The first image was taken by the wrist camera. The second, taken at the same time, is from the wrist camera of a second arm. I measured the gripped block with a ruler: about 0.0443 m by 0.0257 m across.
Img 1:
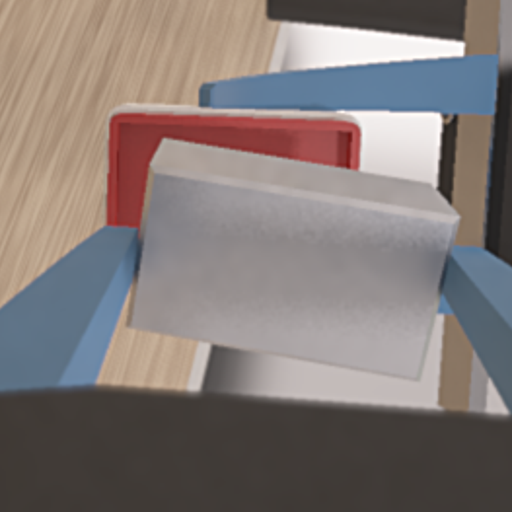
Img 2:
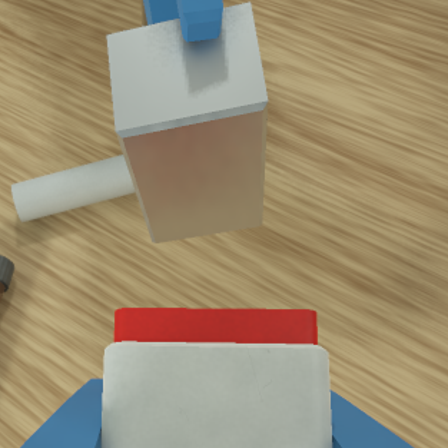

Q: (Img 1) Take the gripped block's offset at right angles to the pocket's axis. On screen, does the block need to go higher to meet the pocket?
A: Yes

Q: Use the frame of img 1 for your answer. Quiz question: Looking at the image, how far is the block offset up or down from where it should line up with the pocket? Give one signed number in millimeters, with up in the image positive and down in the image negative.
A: -1.7 mm

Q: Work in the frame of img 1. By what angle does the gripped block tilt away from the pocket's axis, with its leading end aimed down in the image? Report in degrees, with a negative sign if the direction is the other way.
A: -7

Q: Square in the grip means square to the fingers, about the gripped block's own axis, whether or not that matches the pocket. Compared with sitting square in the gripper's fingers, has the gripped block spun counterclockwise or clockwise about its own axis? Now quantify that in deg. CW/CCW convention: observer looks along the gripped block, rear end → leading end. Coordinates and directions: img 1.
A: 7 degrees clockwise

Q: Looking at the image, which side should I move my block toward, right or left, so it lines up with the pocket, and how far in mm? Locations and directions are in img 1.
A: Left, 7.0 mm

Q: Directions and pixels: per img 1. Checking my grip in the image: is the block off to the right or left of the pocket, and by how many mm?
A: Right, 7.0 mm

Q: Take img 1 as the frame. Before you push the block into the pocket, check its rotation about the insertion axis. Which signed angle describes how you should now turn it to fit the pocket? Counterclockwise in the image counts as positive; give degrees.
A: +7°

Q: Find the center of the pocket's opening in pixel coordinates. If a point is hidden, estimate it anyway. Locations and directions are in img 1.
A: (231, 197)

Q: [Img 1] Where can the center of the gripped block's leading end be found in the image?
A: (281, 232)

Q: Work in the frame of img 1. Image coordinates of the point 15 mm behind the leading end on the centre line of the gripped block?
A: (284, 260)

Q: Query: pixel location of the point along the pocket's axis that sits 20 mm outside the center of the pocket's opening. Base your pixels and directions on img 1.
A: (236, 212)

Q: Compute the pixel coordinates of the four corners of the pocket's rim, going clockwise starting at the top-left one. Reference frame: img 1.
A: (118, 122), (352, 131), (344, 271), (113, 261)

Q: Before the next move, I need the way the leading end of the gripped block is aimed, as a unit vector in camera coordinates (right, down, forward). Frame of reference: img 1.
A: [0.11, -0.22, 0.97]

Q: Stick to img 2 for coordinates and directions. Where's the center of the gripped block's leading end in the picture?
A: (200, 188)

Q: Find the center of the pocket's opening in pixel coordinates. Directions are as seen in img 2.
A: (205, 345)

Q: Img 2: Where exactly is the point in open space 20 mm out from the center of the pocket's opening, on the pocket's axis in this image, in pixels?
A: (205, 251)

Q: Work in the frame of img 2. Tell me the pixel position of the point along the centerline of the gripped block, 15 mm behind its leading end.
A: (191, 125)

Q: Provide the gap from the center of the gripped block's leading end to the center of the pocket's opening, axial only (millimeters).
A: 30.7

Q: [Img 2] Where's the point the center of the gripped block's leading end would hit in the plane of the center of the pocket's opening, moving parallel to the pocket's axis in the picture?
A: (199, 336)

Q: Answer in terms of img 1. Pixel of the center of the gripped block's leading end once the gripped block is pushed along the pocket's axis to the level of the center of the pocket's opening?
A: (265, 206)
